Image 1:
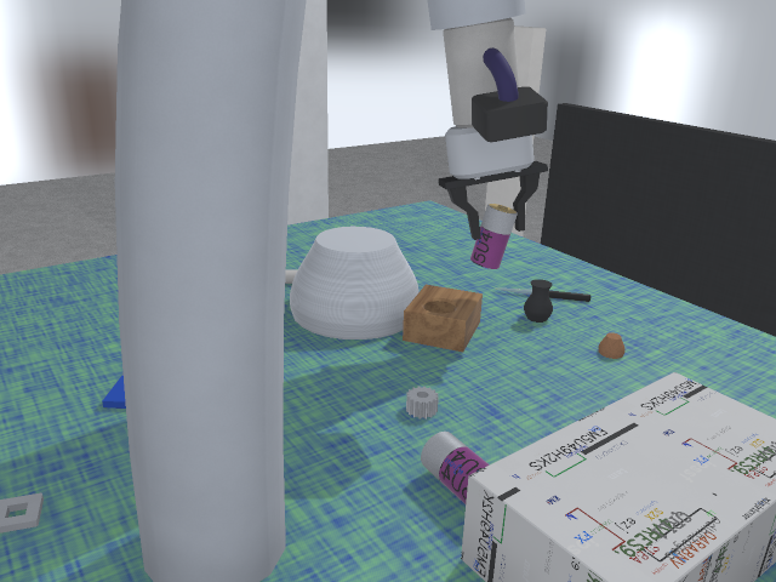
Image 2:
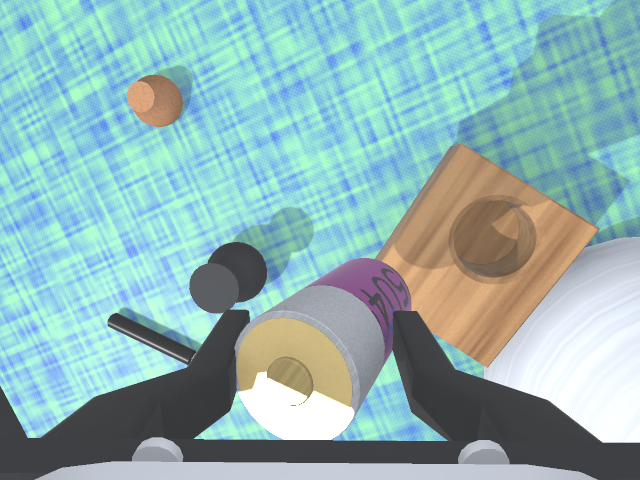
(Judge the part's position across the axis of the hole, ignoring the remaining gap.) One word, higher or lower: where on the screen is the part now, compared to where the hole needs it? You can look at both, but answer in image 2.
lower

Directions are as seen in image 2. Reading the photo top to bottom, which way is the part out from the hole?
Toward the bottom

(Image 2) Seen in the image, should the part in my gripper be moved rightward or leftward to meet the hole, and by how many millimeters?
Rightward, 41.7 mm

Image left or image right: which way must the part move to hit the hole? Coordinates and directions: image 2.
Image right

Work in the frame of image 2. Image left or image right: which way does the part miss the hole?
Image left

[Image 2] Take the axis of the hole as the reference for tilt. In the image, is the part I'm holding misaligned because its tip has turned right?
Yes

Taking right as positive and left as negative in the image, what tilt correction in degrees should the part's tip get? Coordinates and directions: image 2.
-13°

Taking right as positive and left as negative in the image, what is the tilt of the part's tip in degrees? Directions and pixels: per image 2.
13°
